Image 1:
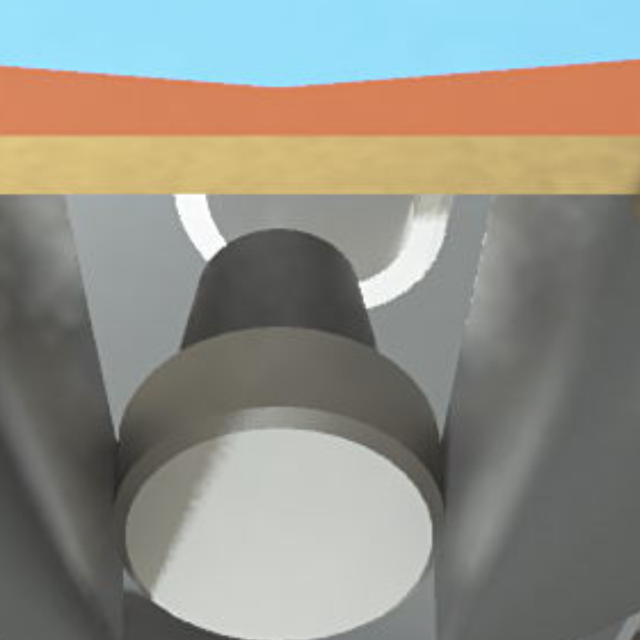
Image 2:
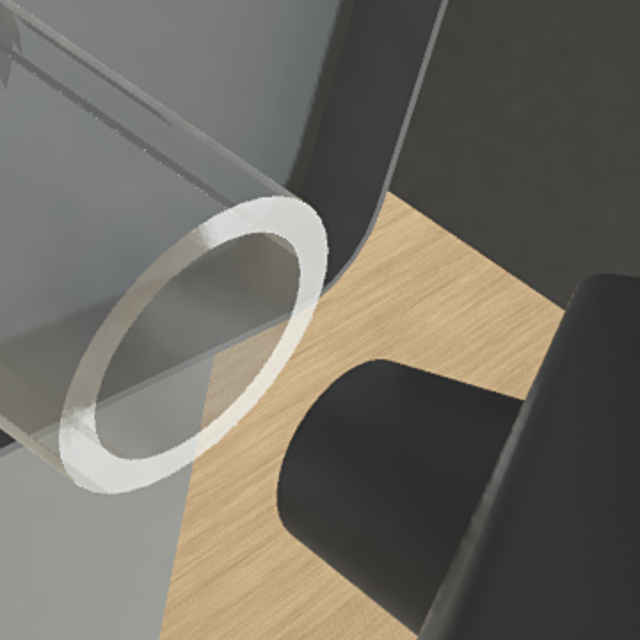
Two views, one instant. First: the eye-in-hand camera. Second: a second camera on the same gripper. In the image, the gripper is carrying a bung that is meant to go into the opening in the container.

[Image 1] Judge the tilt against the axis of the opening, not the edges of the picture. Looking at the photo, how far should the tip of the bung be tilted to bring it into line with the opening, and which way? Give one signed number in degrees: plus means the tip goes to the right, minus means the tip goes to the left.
12°
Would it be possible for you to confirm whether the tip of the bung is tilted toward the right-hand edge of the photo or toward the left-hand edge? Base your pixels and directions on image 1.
It is tilted toward the left-hand edge.
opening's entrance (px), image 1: (308, 203)
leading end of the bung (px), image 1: (278, 293)
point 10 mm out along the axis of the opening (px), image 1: (284, 278)
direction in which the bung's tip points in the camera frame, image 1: [0.00, -0.73, 0.68]
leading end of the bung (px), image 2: (348, 450)
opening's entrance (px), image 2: (203, 347)
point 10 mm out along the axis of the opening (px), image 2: (323, 432)
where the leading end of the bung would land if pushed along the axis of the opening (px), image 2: (203, 347)
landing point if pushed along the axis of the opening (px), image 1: (308, 203)
